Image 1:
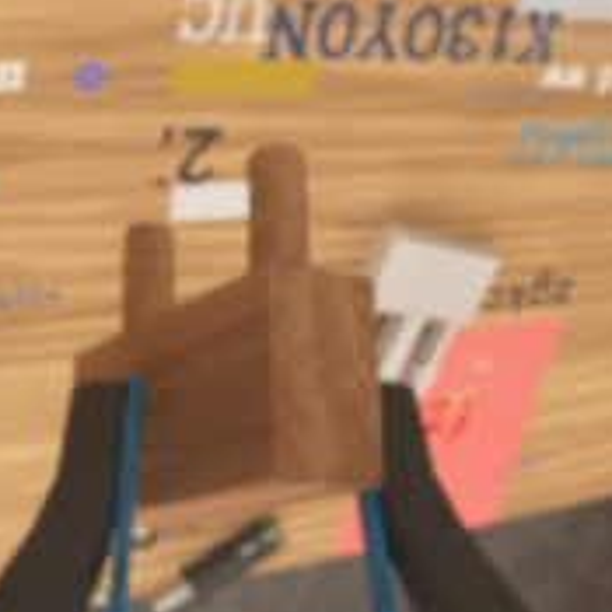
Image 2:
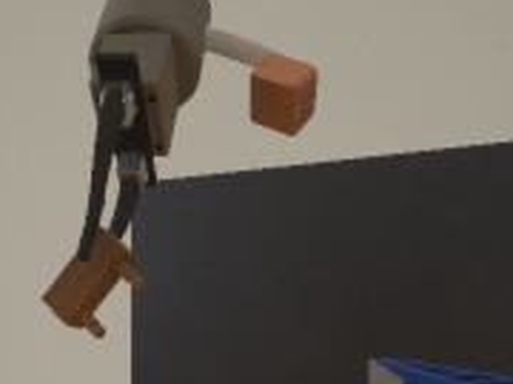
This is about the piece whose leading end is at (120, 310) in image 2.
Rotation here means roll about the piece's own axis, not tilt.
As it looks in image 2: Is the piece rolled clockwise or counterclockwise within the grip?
counterclockwise
